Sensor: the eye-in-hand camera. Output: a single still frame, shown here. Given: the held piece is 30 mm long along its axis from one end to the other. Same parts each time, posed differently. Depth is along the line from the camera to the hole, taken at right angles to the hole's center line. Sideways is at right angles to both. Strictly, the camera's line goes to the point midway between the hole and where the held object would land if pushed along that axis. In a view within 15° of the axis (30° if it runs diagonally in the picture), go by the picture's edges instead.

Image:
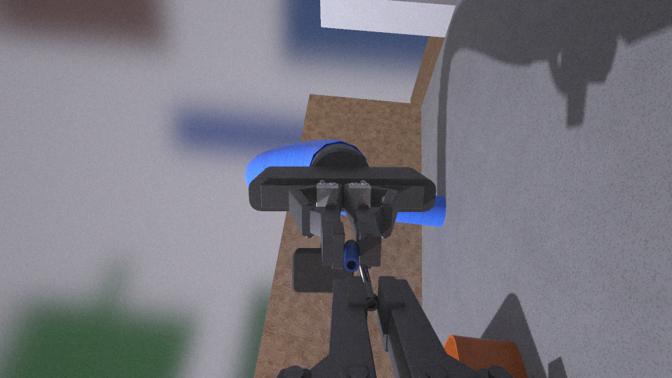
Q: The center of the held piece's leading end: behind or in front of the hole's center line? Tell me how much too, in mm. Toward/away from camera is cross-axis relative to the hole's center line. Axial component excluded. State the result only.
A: behind, 0.7 mm

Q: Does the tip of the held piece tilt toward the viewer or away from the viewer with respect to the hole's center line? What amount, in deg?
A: toward, 1°
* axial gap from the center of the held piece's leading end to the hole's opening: 2.0 mm

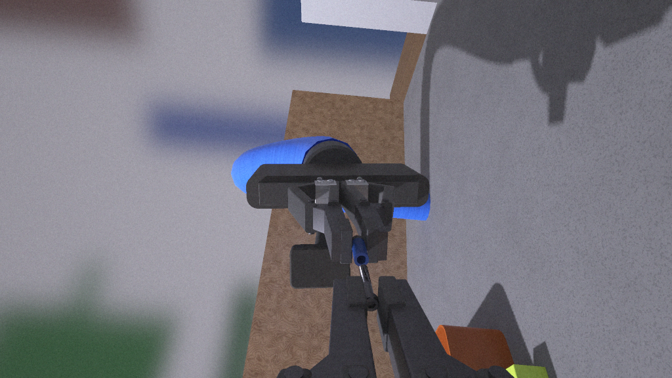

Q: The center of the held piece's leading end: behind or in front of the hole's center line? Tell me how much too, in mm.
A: 0.0 mm

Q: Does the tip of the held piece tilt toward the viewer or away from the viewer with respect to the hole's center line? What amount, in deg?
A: 0°
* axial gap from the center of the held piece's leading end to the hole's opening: 8.9 mm

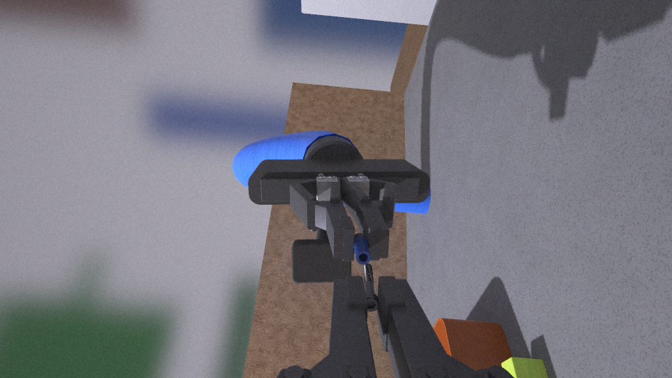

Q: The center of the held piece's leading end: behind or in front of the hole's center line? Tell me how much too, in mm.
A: in front, 0.9 mm

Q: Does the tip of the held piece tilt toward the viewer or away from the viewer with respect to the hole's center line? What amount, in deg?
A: away, 1°
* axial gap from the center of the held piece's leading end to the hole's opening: 12.0 mm

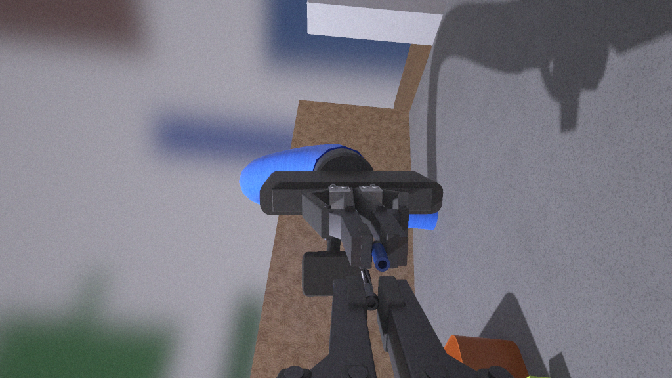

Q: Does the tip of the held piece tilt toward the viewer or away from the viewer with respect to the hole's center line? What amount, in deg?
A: away, 3°
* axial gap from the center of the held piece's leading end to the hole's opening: 6.5 mm

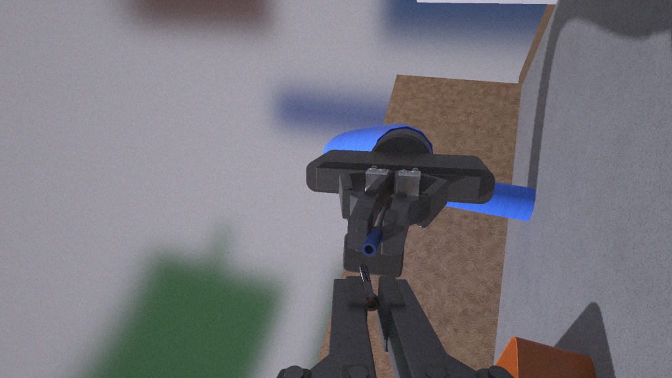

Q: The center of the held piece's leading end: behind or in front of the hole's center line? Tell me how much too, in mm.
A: behind, 2.8 mm

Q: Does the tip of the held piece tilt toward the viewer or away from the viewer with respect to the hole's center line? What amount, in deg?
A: away, 9°
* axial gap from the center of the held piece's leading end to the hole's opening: 13.2 mm

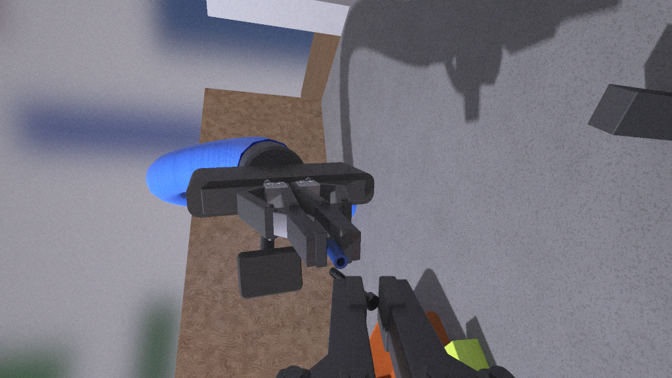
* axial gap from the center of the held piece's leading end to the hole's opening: 8.8 mm

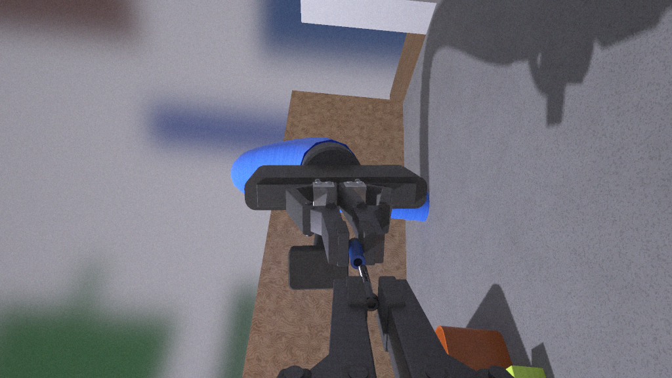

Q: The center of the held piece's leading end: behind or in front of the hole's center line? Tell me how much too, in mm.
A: in front, 1.3 mm
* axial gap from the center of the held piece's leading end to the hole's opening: 9.2 mm

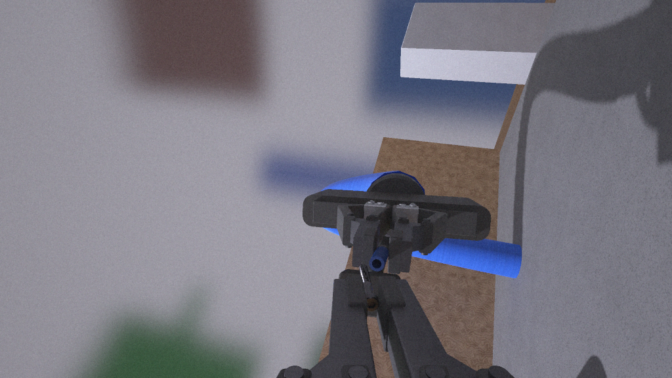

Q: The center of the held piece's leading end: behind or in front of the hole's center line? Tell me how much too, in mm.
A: behind, 2.7 mm

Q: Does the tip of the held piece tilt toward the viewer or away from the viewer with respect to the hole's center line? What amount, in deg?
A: toward, 1°
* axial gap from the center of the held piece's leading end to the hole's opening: 6.8 mm
